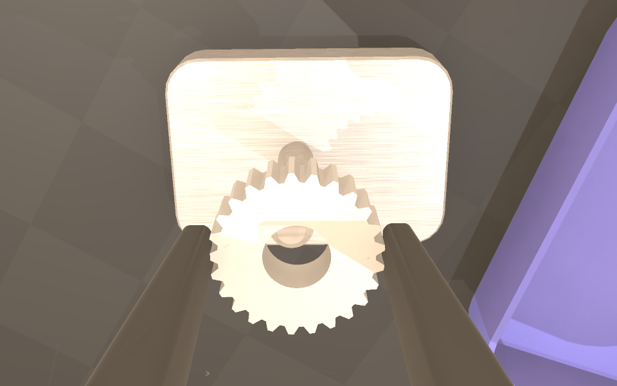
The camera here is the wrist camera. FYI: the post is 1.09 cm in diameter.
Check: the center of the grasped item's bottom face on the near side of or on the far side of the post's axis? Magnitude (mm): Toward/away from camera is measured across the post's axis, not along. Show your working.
Leading end at (297, 235), post at (291, 231)
Gap along the axis ≈ 20.9 mm
Pushed straight on, it lands at (298, 197)
Its miss has a component of 33.8 px to the near side
Scale that way ≈ 3.86 px/mm
Offset = 33.8 / 3.86 = 8.8 mm
So: 8.8 mm to the near side
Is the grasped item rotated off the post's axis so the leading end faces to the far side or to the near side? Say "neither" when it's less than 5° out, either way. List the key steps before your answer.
Leading end at (297, 235)
10 mm back along its center line: (296, 256)
If it were straight, that would be at (296, 257)
The difference has a component of 1.3 px to the near side
At about 4.61 px/mm, that's 1.3 / 4.61 = 0.3 mm
Its rear end leans asin(0.3 / 10) = 2° that way, so its leading end points to the far side
So: neither
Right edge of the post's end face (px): (305, 231)
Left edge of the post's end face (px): (276, 230)
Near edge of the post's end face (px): (291, 218)
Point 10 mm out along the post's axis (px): (289, 249)
